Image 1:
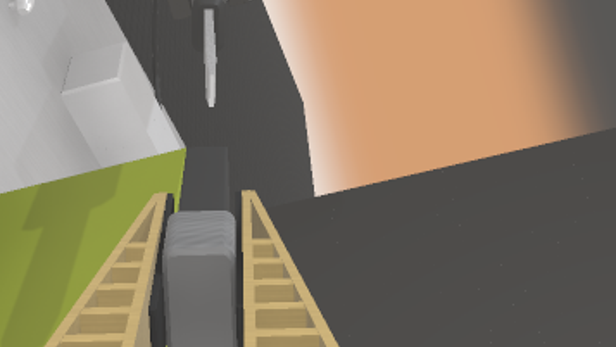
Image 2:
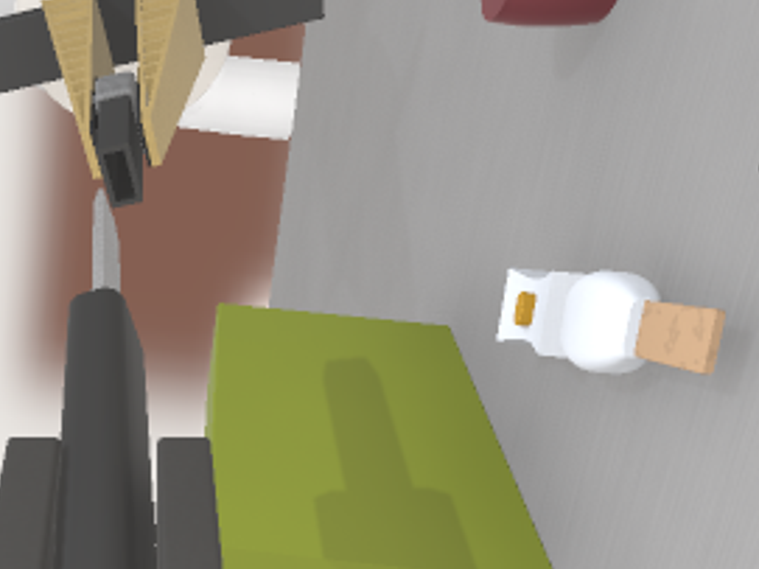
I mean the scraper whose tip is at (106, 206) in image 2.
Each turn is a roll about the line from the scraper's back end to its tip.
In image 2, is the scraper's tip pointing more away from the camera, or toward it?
away
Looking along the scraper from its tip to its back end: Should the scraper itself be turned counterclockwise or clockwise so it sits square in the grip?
counterclockwise
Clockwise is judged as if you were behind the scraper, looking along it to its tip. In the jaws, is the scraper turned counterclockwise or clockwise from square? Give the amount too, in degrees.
counterclockwise, 16°
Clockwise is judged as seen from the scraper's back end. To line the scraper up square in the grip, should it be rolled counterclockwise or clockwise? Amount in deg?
clockwise, 16°
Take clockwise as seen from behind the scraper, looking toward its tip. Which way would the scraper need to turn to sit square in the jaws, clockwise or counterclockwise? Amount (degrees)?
clockwise, 16°
